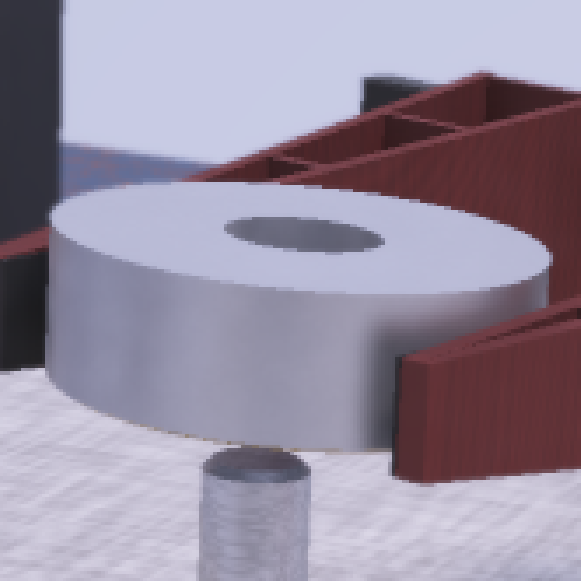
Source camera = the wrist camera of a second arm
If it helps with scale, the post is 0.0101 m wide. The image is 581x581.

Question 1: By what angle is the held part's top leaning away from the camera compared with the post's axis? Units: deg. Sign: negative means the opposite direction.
-1
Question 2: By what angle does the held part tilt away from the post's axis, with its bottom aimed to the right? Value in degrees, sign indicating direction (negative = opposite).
-1
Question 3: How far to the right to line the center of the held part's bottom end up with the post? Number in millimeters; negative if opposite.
-3.2
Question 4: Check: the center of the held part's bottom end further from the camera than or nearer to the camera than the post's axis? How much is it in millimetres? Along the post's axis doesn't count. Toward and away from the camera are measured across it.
3.1 mm nearer
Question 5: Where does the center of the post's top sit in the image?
(257, 458)
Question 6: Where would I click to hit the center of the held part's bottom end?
(295, 385)
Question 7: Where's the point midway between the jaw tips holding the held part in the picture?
(191, 365)
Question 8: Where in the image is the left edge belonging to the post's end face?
(212, 456)
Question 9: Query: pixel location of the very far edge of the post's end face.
(258, 447)
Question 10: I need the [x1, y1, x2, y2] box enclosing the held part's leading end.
[45, 324, 535, 453]
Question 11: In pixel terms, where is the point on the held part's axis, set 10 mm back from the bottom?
(302, 278)
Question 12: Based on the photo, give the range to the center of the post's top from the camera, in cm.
29.1 cm
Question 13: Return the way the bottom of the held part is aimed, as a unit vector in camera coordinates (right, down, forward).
[-0.12, 0.94, 0.32]
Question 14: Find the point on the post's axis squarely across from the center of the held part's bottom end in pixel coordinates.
(260, 374)
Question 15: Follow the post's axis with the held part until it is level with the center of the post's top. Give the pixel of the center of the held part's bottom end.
(292, 469)
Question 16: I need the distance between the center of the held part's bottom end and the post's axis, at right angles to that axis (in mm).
4.4
